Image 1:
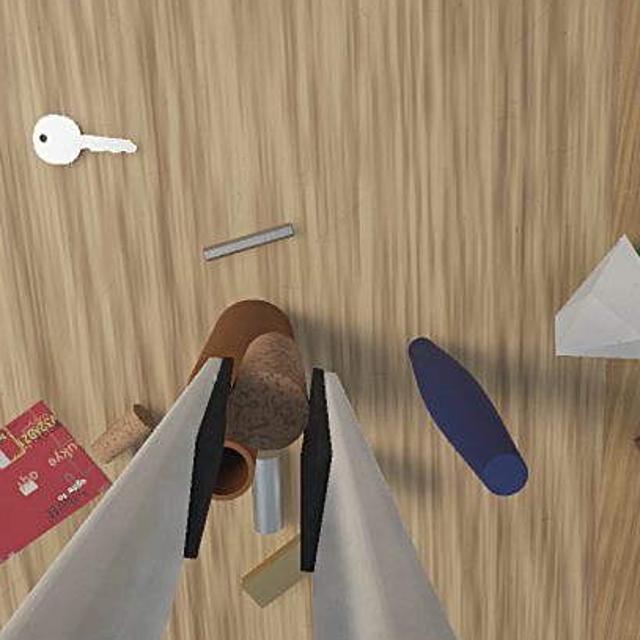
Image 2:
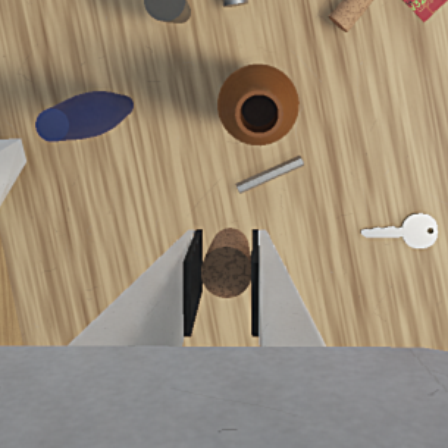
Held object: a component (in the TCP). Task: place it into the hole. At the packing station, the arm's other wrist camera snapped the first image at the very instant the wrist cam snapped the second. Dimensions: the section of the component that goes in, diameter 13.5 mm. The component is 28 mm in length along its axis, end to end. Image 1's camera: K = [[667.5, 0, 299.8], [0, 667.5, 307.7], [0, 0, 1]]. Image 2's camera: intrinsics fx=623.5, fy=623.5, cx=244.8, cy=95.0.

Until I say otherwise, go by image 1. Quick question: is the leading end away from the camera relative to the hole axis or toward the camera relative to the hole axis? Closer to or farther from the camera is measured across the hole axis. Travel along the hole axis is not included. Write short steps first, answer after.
Leading end at [273, 359], hole at [222, 471]
Gap along the axis ≈ 28.1 mm
Pushed straight in, it lands at [277, 327]
Its miss has a component of 150.8 px toward the camera
Scale that way ≈ 3.65 px/mm
Offset = 150.8 / 3.65 = 41.3 mm
Final answer: Toward
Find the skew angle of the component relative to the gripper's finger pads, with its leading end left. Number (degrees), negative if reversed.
0
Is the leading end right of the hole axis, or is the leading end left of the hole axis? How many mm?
6.9 mm right
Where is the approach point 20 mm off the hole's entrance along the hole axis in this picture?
[212, 509]
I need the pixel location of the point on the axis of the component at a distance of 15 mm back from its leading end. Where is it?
[270, 384]
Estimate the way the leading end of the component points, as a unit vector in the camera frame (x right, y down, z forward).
[0.00, -0.24, 0.97]
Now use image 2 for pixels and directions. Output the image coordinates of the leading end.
[230, 246]
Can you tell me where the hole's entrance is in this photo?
[259, 113]
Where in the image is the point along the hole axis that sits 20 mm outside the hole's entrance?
[259, 118]
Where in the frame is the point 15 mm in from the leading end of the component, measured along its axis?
[228, 259]
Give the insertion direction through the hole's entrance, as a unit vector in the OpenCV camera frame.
[0.01, -0.04, 1.00]
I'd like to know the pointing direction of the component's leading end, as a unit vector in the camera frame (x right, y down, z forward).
[0.01, -0.01, 1.00]
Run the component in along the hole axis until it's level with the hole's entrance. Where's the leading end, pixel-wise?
[233, 224]
